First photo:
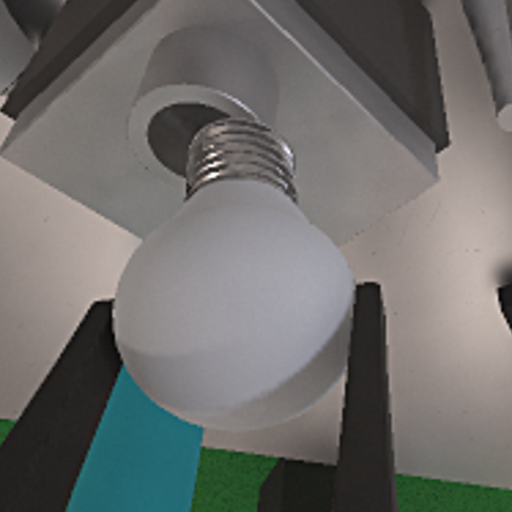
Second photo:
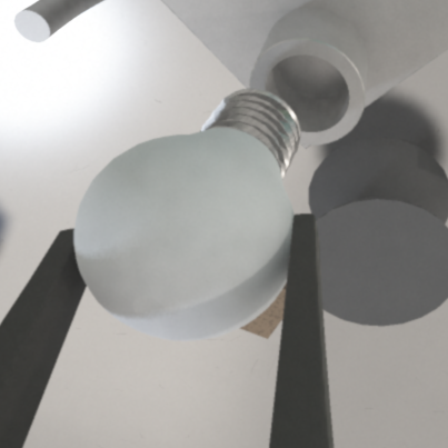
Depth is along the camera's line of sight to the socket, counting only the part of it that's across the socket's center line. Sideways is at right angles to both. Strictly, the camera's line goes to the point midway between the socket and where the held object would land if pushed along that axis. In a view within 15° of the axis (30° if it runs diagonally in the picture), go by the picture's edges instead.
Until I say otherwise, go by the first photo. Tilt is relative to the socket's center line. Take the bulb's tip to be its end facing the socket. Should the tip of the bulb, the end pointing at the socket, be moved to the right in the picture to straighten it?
Yes

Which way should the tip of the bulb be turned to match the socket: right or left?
Right

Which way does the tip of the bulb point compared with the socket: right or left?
Left

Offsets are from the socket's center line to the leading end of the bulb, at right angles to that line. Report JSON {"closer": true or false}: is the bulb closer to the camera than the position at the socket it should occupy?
{"closer": true}

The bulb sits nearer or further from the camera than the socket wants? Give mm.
Nearer, 9 mm.

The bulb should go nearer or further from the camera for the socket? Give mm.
Further, 9 mm.

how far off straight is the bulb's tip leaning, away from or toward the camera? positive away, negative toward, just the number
+3.3°

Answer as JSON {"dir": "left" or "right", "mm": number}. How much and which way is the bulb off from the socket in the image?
{"dir": "right", "mm": 10}

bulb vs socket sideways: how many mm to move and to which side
10 mm, left
